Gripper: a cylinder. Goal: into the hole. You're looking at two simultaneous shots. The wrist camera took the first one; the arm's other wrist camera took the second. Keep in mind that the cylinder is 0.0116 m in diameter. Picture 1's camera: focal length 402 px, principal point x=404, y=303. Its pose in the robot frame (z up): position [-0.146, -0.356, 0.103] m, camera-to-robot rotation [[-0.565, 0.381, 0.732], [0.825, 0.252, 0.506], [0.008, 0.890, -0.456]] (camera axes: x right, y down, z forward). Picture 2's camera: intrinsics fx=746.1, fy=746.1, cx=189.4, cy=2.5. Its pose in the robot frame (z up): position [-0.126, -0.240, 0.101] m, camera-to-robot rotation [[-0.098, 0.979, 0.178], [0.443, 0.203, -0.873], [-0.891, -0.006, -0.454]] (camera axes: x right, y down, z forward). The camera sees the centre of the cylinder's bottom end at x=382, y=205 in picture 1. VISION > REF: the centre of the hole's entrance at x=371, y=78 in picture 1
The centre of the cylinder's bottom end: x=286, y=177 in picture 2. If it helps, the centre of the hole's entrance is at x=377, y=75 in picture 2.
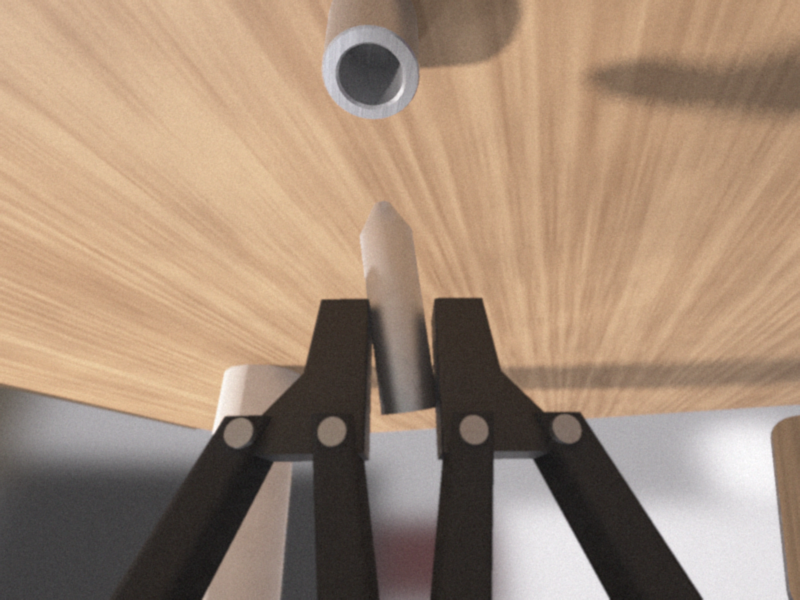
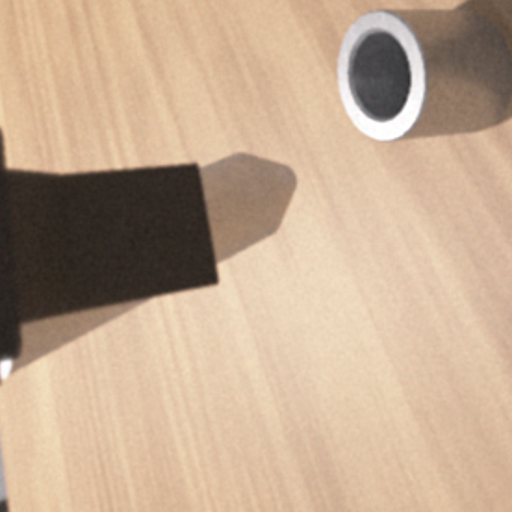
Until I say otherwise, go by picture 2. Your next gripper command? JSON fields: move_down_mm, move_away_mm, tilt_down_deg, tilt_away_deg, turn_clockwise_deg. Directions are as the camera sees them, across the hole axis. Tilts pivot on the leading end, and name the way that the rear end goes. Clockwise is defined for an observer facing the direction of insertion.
{"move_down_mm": -14.0, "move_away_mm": 5.0, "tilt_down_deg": -12, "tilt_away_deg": 10, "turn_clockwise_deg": 0}

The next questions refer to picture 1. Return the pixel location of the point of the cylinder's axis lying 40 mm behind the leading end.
x=406, y=384

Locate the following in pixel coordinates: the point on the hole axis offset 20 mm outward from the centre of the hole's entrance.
x=368, y=143

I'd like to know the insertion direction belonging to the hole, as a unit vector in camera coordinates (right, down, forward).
[-0.01, -0.89, 0.46]

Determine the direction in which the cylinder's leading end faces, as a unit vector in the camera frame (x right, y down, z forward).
[-0.13, -0.97, 0.22]

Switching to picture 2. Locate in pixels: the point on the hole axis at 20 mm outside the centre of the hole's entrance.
x=274, y=80

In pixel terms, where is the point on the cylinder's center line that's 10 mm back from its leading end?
x=234, y=202

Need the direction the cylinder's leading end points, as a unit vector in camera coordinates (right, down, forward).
[0.76, -0.17, 0.63]

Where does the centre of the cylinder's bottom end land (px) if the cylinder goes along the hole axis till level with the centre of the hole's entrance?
x=411, y=162

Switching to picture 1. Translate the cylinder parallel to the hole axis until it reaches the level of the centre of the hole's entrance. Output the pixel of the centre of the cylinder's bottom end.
x=383, y=134

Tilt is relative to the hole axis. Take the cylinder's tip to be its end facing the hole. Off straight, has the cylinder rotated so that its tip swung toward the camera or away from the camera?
Toward the camera
